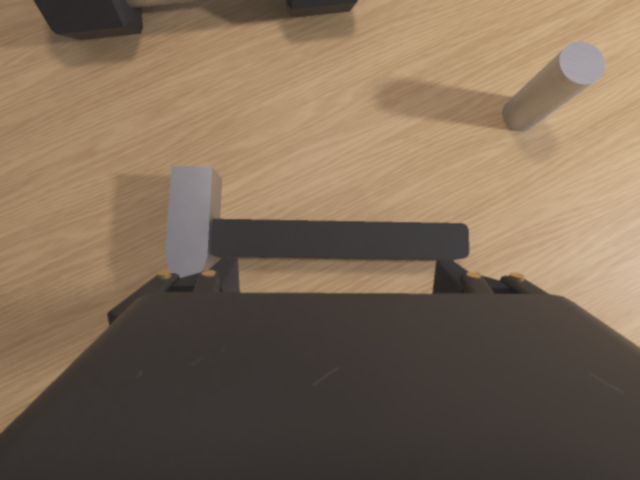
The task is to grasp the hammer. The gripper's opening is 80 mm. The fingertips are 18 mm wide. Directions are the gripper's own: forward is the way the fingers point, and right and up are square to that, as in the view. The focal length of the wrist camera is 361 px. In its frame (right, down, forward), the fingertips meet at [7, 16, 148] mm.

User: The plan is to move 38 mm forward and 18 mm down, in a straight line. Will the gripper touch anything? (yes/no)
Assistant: no

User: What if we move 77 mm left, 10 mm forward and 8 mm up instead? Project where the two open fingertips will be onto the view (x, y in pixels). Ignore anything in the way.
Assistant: [59, 250] and [249, 252]

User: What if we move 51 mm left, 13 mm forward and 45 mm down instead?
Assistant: [141, 353] and [309, 354]

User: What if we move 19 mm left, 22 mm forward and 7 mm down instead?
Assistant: [208, 272] and [377, 274]

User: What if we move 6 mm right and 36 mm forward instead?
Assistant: [264, 250] and [422, 251]
